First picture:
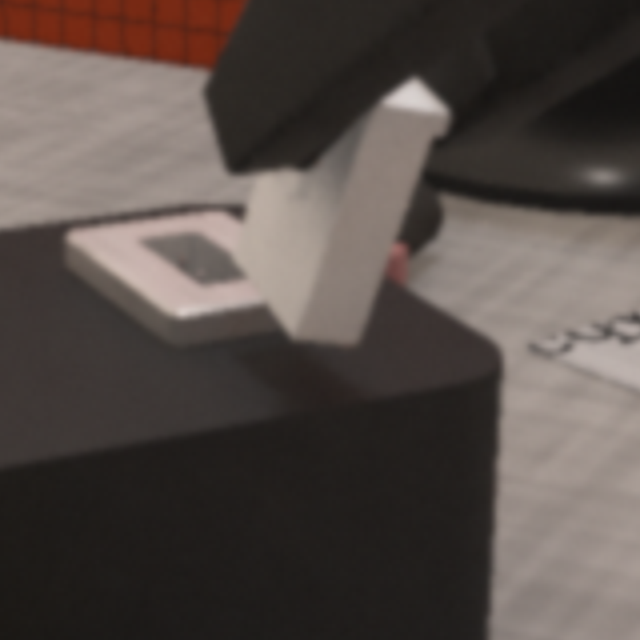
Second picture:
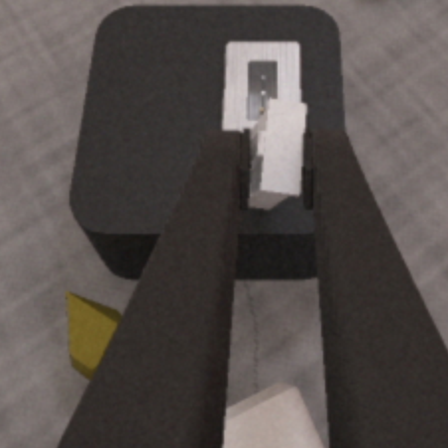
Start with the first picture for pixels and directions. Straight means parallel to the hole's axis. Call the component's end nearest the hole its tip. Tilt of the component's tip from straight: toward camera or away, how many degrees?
Away, 5.0°
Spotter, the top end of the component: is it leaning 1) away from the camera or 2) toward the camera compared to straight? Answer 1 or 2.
2
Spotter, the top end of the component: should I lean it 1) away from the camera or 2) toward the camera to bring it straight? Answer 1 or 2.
1
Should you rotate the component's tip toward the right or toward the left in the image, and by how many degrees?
Toward the right, 16.7°
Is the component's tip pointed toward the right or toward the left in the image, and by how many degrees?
Toward the left, 16.7°
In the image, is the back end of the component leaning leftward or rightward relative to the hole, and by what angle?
Rightward, 16.7°
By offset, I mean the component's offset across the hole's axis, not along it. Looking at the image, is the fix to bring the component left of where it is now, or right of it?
The fix is to bring it left.
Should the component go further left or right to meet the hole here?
left
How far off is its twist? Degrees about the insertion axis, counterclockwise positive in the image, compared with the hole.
-3.8
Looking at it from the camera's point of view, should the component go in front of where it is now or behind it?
behind
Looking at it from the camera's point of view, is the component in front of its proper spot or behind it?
front
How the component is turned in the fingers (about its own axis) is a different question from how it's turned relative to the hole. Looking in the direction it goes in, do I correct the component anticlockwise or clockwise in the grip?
anticlockwise
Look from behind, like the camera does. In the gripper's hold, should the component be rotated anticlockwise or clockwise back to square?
It should be rotated anticlockwise by 5.2 degrees.
